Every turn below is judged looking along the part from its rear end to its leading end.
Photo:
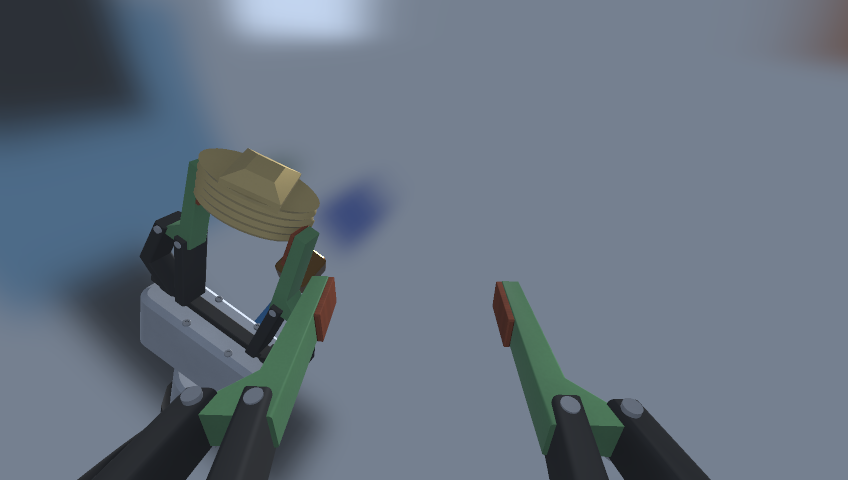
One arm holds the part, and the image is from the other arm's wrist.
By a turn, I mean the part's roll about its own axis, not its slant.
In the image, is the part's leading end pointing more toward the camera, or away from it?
Toward
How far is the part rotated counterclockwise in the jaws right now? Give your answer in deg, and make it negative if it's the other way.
-19
